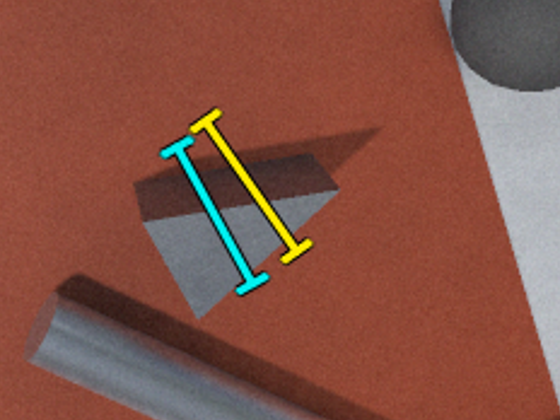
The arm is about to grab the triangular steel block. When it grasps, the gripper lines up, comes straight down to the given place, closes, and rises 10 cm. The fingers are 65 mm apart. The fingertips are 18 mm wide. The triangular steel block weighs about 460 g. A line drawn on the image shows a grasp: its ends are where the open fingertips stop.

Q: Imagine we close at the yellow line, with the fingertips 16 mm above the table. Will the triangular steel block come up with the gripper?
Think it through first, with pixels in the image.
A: Open fingertips: (205, 121) and (296, 251)
Way in: clear.
The fingers overlap it by 23 mm from their tips.
Width at the pads: 23 mm
Once gripped, the pads press on it about 20° from head-on.
Weight: about 460 g
Center of mass: (216, 223), 18 mm horizontally from the middle of where it's gripped
The pads can hold that.
Answer: Yes.
